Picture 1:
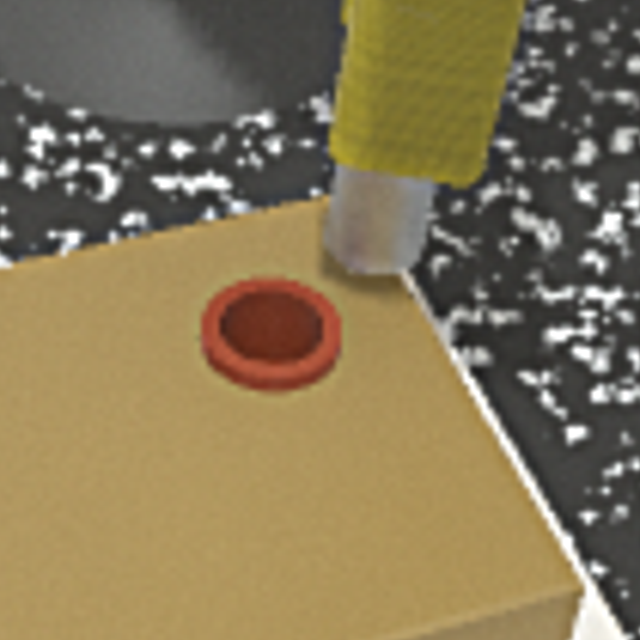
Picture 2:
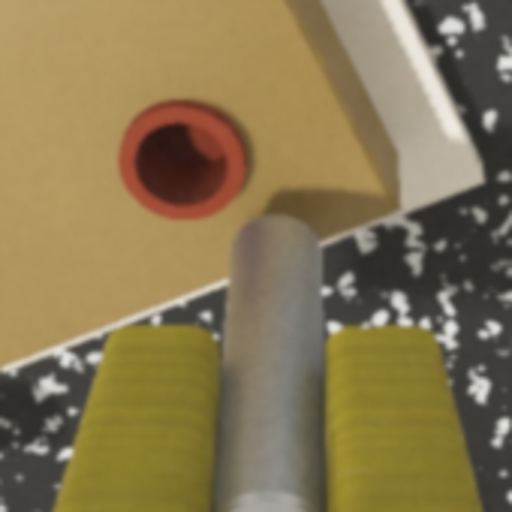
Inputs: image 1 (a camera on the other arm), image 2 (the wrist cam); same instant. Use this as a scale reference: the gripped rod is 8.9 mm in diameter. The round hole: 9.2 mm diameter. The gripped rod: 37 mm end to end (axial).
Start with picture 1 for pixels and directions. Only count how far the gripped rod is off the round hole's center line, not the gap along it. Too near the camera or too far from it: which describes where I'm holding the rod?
Too far from it.

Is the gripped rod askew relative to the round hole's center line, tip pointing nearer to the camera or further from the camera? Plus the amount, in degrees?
Nearer, 2°

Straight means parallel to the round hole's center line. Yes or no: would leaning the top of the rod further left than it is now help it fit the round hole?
yes

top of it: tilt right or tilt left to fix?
left

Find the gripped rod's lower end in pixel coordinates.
[371, 246]

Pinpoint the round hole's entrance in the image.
[272, 326]

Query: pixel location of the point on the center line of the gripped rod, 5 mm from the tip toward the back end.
[380, 204]

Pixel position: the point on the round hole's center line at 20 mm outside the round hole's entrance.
[287, 153]

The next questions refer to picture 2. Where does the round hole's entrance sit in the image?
[181, 165]

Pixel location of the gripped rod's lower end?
[276, 249]

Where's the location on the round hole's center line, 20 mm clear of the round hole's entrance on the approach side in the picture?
[150, 276]

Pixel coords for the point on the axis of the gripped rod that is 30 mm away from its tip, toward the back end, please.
[270, 467]

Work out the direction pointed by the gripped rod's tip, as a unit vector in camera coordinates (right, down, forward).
[0.00, -0.57, 0.82]

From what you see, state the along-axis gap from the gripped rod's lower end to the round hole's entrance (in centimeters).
0.21 cm

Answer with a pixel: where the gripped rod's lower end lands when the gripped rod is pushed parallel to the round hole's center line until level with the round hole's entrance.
[277, 238]

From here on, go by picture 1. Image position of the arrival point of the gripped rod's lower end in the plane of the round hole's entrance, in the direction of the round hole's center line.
[369, 263]

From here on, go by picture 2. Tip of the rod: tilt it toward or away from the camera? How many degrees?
Away, 3°

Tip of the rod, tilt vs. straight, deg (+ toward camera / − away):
3°

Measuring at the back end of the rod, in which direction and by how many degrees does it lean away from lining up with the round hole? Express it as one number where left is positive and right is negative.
-3°

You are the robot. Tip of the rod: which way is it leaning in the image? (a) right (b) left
b
